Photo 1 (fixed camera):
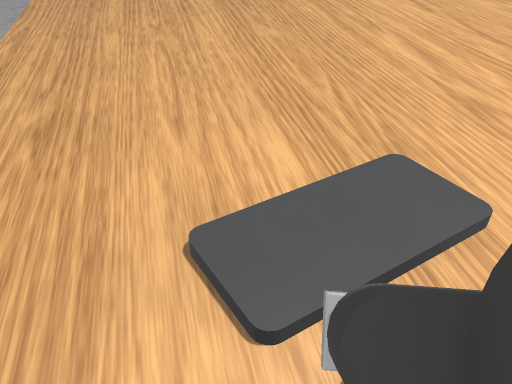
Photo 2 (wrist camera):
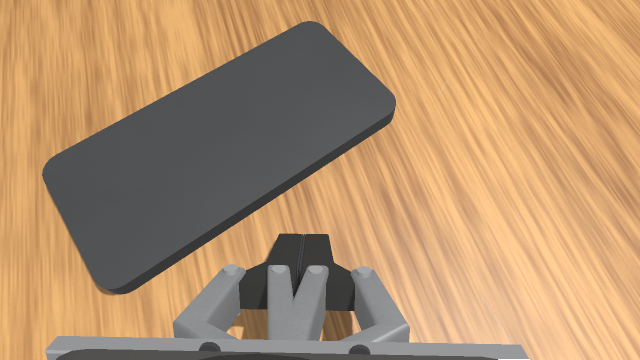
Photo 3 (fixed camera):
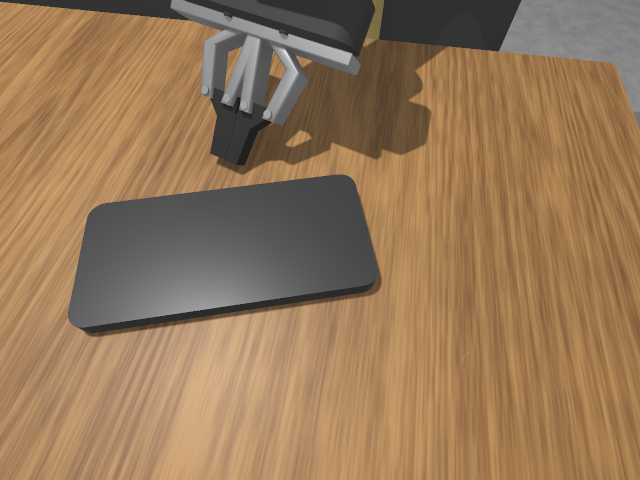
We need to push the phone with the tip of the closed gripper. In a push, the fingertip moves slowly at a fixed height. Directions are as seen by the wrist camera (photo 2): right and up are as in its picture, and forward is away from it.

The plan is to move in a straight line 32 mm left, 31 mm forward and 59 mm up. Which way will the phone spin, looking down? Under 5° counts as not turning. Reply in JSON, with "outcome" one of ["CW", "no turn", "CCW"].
{"outcome": "CCW"}
